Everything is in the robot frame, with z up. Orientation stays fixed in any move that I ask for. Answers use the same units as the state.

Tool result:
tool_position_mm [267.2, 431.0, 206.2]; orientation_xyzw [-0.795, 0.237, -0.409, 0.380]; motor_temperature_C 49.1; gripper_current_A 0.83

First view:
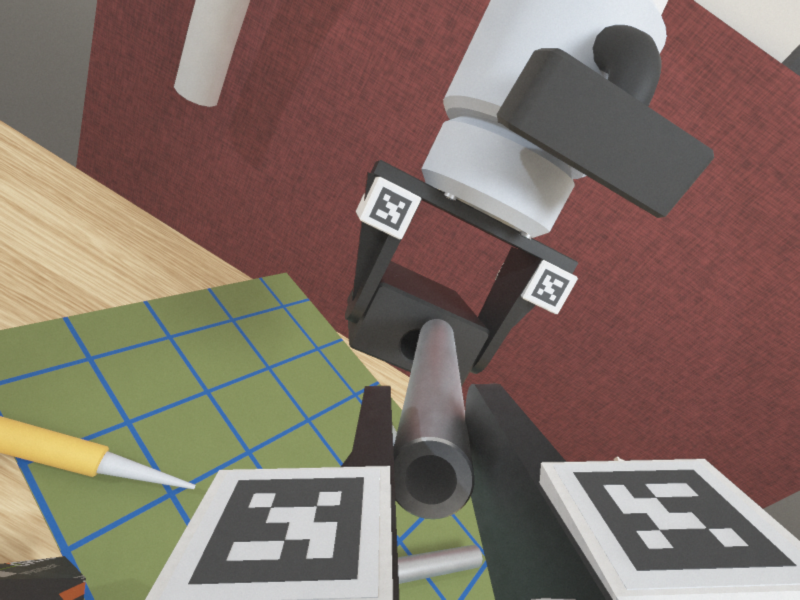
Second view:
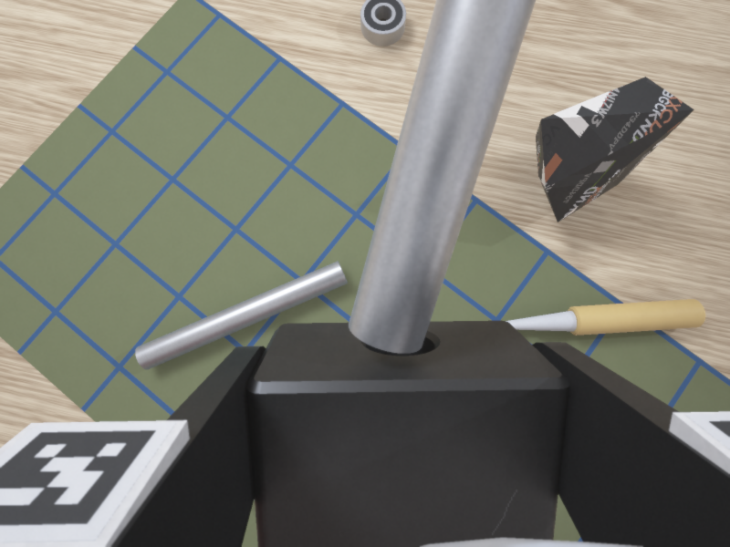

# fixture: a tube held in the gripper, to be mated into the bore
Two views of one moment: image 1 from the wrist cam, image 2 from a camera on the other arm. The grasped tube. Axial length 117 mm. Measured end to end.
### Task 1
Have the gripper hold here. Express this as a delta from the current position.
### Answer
[0.0, 0.0, 0.0]

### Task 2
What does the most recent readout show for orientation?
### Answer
[-0.795, 0.237, -0.409, 0.380]
